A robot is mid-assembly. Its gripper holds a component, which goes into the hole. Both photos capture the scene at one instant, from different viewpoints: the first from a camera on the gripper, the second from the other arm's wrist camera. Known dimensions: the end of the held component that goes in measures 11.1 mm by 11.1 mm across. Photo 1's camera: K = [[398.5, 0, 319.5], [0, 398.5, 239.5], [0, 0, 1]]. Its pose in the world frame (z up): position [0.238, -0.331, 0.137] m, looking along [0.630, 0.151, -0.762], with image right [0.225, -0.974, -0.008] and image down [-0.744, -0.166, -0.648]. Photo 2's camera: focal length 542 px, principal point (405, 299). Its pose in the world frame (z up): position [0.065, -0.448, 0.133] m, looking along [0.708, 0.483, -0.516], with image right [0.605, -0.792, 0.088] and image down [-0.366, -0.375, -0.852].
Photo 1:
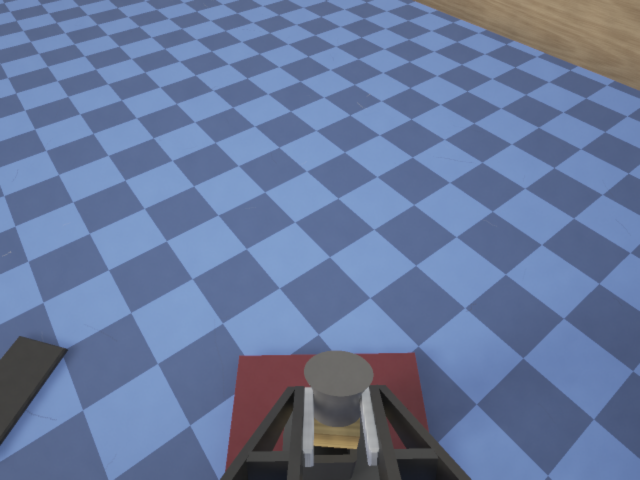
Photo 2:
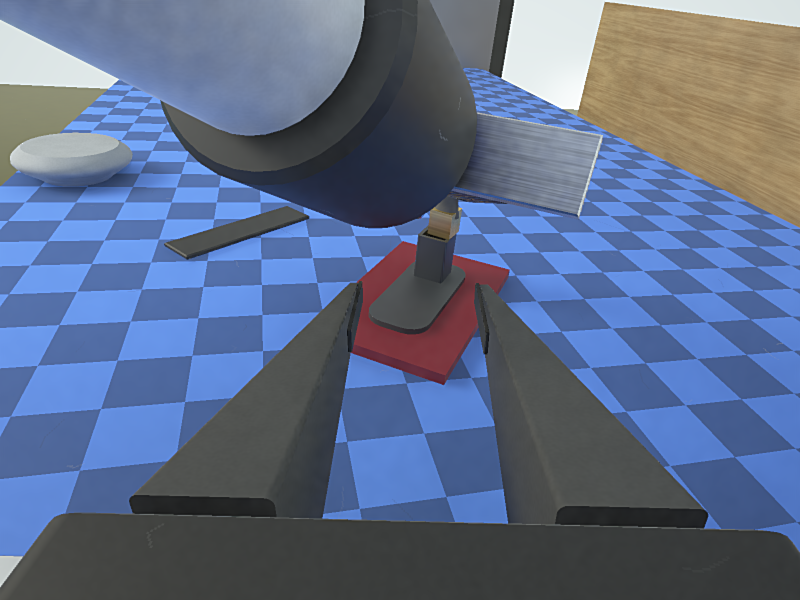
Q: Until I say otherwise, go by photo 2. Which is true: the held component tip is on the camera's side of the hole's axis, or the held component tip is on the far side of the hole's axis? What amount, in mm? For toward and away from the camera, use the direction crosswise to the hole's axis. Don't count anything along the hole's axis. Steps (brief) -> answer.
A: Photo 2: tip at (443, 233), hole at (437, 233)
Photo 1: tip at (334, 423), hole at (326, 430)
Let g be the gap along the axis, d the offset away from photo 2's camera, and s the offset to the right in photo 2
s ≈ 2.6 mm
In photo 2 it looks 0.5 mm out along the axis: 0.92 g + 0.4 d = 0.5
In photo 1 it looks 1.5 mm out along the axis: 0.26 g + 0.91 d + 0.32 s = 1.5
Solving: g = 0.3 mm, d = 0.7 mm
Answer: far side, 0.7 mm
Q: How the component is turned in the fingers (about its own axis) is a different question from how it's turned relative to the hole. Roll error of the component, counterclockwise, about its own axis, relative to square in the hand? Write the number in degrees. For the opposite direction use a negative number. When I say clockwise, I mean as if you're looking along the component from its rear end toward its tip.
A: -5
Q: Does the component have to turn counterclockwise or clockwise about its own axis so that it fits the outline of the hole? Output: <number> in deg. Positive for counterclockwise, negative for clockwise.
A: 5
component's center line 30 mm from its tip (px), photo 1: (338, 380)
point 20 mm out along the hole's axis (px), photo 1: (326, 403)
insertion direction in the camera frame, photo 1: [0.01, 0.65, 0.76]
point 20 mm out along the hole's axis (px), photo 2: (442, 192)
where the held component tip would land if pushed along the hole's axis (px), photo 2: (443, 233)
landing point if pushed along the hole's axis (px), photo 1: (334, 423)
